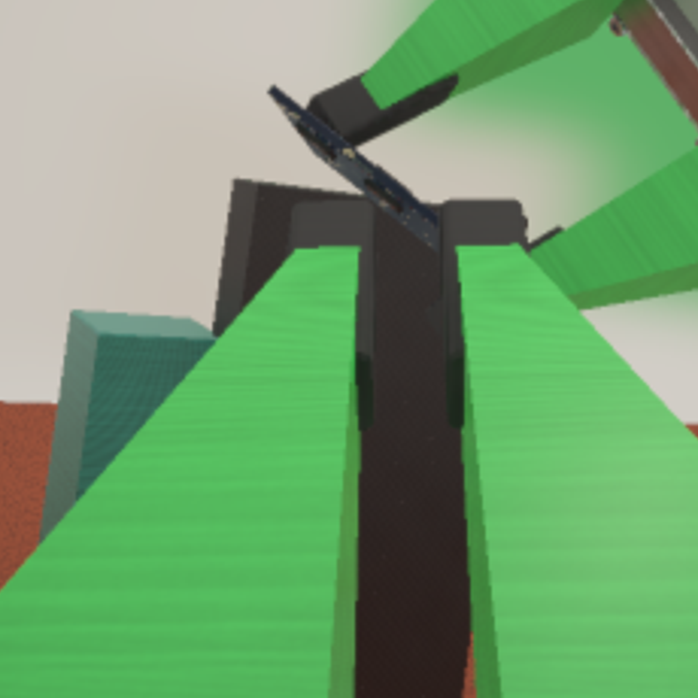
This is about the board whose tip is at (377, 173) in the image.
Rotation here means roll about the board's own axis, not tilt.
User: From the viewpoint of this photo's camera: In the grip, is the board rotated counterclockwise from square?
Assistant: yes
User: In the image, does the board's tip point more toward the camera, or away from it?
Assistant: toward
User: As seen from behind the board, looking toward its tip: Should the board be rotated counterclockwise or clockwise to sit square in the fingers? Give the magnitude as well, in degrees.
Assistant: 18° counterclockwise
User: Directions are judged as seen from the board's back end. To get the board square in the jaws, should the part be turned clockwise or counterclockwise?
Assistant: counterclockwise
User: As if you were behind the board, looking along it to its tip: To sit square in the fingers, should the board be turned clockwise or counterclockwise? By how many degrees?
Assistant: 18° counterclockwise
